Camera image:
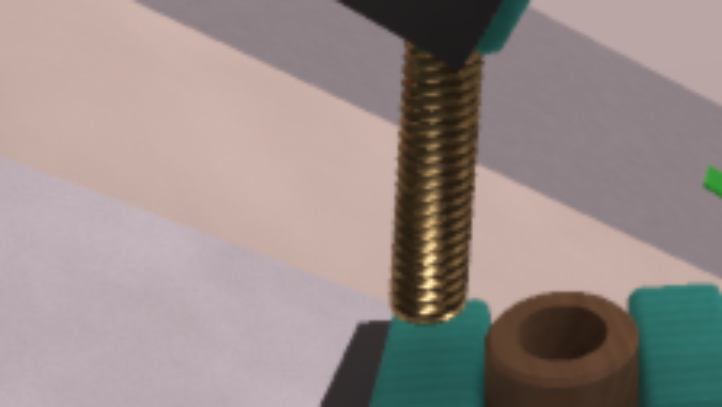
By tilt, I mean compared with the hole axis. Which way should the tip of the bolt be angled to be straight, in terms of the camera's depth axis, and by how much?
Toward the camera, 3°
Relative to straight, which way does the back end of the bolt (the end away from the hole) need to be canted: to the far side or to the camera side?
Far side
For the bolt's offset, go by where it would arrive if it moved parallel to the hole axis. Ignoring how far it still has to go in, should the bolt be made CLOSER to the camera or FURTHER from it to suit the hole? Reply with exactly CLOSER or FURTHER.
CLOSER
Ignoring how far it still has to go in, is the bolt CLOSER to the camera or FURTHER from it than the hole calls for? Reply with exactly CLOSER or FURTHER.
FURTHER
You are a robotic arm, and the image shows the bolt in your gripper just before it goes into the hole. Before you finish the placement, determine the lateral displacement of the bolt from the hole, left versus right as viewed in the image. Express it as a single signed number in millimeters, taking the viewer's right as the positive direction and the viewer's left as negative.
-10 mm
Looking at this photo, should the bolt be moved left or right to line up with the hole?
It should be moved right.
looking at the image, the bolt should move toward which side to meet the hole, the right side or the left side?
the right side
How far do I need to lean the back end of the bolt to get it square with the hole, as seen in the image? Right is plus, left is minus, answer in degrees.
-4°
